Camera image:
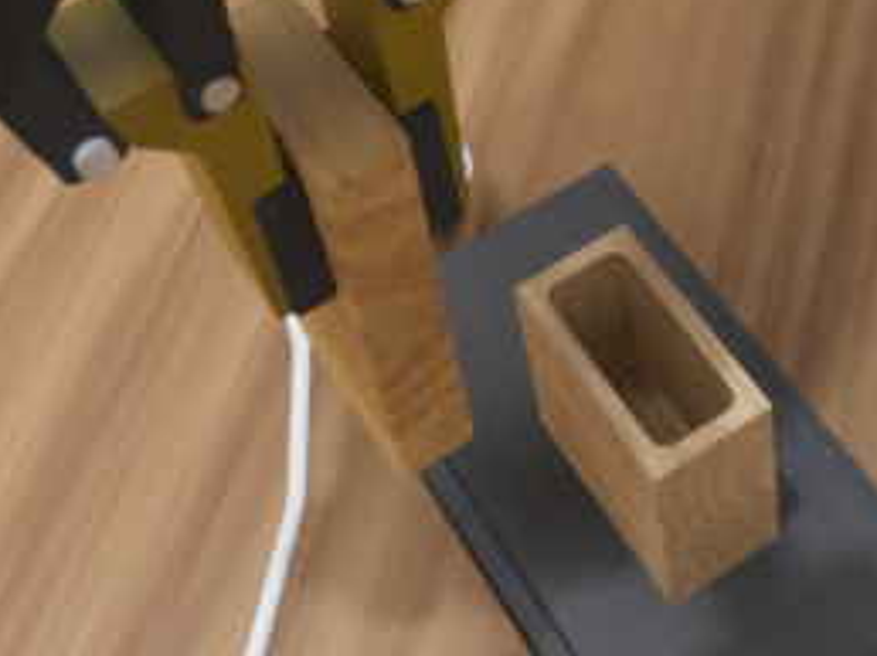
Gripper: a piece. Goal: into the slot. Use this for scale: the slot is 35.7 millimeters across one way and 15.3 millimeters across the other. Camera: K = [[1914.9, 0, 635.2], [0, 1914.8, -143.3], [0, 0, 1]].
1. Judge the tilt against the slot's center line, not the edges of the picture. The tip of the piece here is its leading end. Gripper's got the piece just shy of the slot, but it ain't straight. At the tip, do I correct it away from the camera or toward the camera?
Toward
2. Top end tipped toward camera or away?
toward
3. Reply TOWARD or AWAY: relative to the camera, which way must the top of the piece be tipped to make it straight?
AWAY
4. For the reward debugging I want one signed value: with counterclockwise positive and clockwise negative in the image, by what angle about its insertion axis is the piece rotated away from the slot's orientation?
3°
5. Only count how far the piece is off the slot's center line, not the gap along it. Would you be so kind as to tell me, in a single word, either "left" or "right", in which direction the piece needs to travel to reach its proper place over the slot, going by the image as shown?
right
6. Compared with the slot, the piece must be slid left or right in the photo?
Right
